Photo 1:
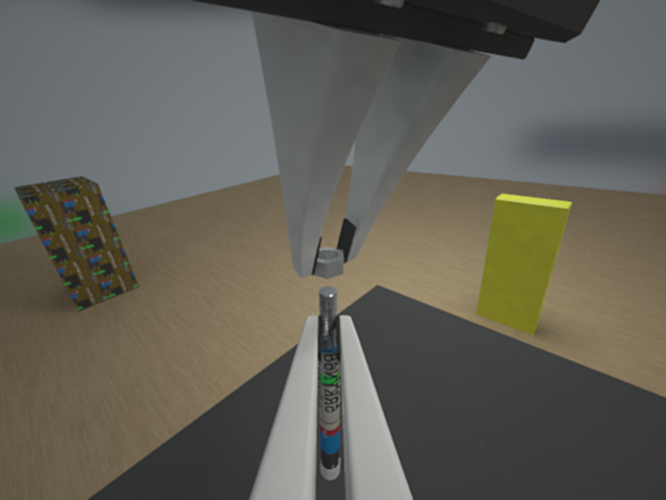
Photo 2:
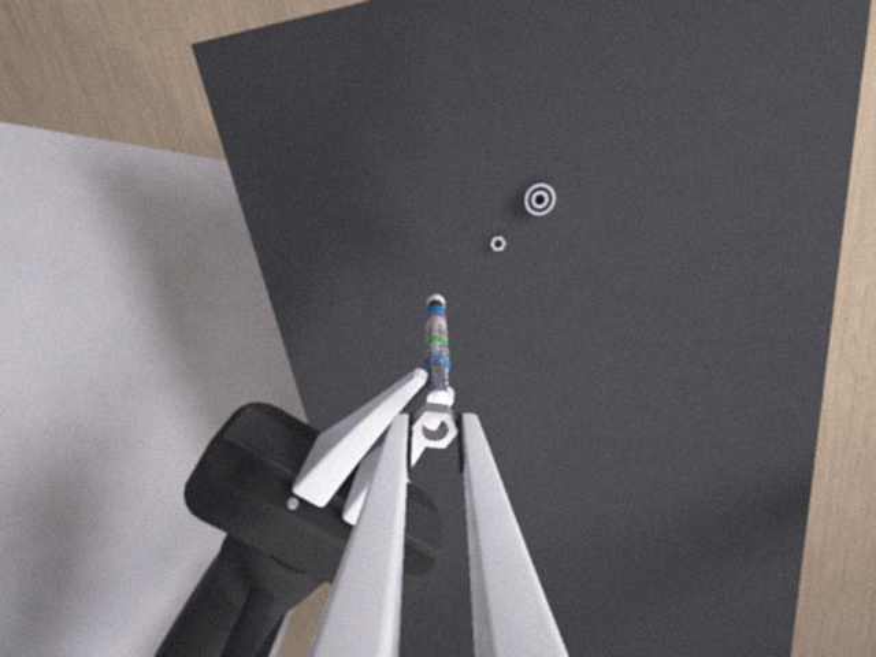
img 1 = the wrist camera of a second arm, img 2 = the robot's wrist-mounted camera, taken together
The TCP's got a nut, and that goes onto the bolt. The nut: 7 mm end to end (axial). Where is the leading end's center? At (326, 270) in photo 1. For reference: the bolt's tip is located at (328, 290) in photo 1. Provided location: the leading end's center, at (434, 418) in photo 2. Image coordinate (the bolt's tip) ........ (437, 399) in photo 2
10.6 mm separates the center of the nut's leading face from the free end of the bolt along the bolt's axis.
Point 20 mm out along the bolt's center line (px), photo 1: (327, 247)
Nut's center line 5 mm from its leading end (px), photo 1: (326, 258)
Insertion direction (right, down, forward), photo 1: [0.01, 0.91, 0.42]
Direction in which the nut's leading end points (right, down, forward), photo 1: [0.01, 0.91, 0.42]
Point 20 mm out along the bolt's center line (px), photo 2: (438, 432)
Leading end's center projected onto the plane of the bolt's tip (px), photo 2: (434, 402)
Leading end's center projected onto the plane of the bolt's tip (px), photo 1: (327, 292)
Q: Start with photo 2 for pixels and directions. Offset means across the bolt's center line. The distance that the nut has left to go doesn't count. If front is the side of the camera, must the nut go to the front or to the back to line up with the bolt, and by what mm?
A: To the front, 0.9 mm.
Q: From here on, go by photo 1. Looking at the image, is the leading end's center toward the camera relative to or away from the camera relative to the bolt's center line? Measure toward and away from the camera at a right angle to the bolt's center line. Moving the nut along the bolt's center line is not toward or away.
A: Toward
